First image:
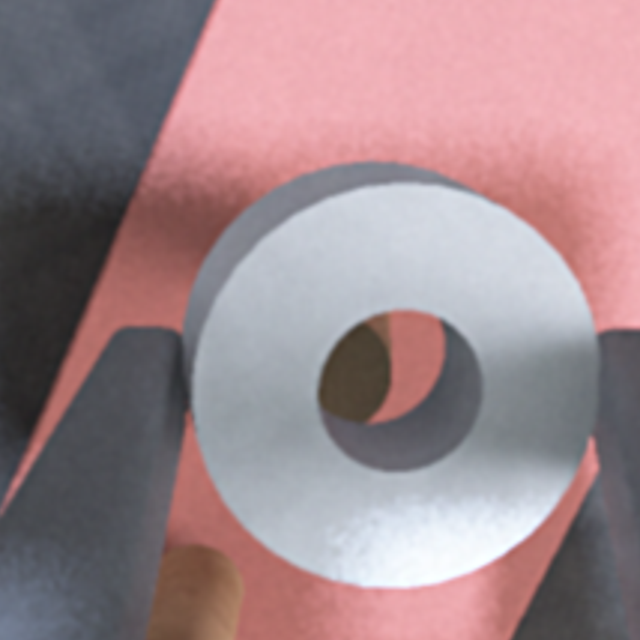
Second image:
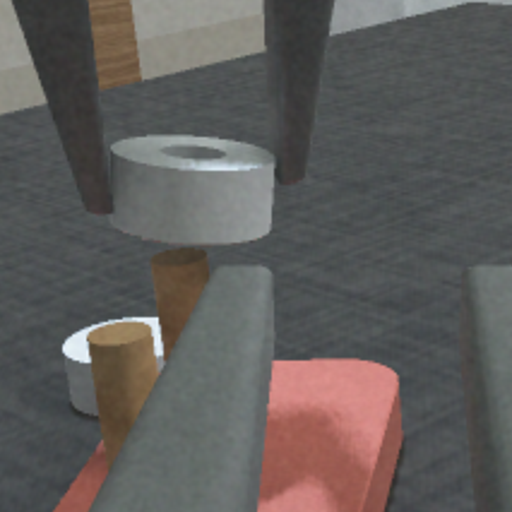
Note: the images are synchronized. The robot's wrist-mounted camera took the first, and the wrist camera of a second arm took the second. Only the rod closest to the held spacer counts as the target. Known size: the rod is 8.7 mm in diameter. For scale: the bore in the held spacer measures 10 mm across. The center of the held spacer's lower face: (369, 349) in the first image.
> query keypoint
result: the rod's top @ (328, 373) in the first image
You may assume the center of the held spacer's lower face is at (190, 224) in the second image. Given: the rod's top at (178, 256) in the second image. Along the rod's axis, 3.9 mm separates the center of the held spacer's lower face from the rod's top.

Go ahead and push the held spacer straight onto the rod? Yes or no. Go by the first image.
No. Swing the held spacer's rear end 10 deg left, pivoting on its leading end. Move the held spacer 3 mm left and 3 mm down in the image. Then push it straight on.
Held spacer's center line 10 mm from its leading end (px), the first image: (397, 387)
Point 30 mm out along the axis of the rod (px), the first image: (313, 516)
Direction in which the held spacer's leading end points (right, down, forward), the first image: [-0.18, -0.28, 0.94]
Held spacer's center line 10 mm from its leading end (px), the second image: (193, 160)
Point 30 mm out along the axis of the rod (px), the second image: (152, 59)
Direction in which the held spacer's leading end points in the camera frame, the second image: [-0.09, 0.94, 0.34]
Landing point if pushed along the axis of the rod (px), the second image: (193, 249)
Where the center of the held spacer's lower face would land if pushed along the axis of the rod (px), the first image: (369, 336)

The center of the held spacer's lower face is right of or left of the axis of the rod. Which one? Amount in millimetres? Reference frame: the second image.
Right, 2 mm

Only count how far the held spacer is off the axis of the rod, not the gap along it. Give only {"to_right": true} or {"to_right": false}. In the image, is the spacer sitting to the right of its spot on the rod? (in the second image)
{"to_right": true}
